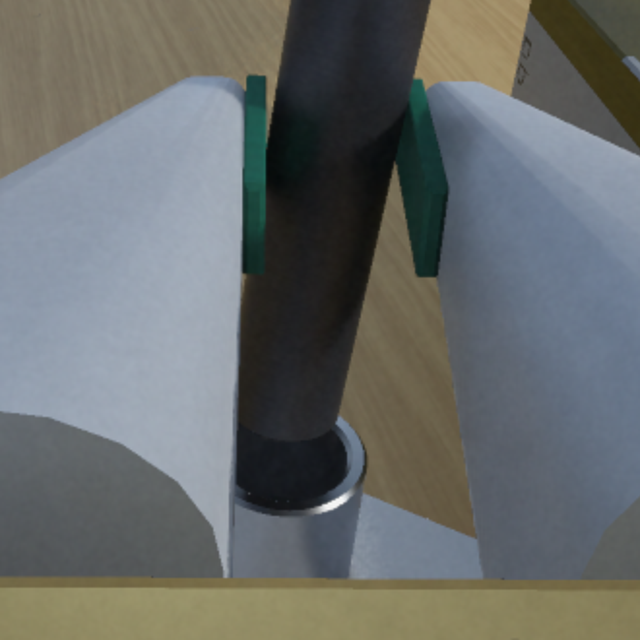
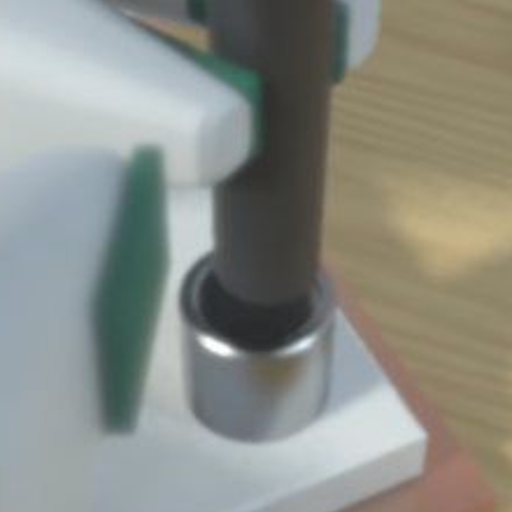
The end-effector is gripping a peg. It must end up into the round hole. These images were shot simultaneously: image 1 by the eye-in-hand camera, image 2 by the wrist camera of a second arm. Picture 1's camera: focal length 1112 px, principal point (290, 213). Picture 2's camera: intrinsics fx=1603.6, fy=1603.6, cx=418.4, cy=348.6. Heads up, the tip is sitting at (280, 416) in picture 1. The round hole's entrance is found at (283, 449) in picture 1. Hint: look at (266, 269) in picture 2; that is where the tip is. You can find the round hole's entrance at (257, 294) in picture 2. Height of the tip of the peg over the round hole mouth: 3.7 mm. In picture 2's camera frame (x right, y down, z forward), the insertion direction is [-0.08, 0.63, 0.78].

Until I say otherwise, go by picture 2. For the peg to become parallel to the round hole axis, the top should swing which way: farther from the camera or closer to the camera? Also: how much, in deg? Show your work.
Tip at (266, 269)
30 mm back along its center line: (270, 64)
If it were straight, that would be at (269, 42)
The difference has a component of 20.6 px closer to the camera
At about 7.63 px/mm, that's 20.6 / 7.63 = 2.7 mm
Its top leans asin(2.7 / 30) = 5° that way, so its tip points farther from the camera
Final answer: farther, 5°
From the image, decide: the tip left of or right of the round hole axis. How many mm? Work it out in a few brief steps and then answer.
Tip at (266, 269), round hole at (257, 294)
Gap along the axis ≈ 3.7 mm
Pushed straight in, it lands at (266, 293)
Its miss has a component of 8.5 px right
Scale that way ≈ 9.66 px/mm
Offset = 8.5 / 9.66 = 0.9 mm
Final answer: right, 0.9 mm
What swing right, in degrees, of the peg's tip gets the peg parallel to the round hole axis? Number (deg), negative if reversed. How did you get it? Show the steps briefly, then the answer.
Tip at (266, 269)
30 mm back along its center line: (270, 64)
If it were straight, that would be at (269, 42)
The difference has a component of 1.9 px right
At about 11.51 px/mm, that's 1.9 / 11.51 = 0.2 mm
Its top leans asin(0.2 / 30) = 0° that way
Final answer: 0
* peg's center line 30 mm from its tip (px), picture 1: (335, 130)
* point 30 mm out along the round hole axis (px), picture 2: (258, 75)
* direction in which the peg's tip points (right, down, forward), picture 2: [-0.09, 0.55, 0.83]
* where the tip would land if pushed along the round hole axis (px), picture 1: (276, 445)
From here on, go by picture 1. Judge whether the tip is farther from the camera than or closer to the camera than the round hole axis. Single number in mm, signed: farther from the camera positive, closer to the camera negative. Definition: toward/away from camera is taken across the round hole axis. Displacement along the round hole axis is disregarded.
0.6
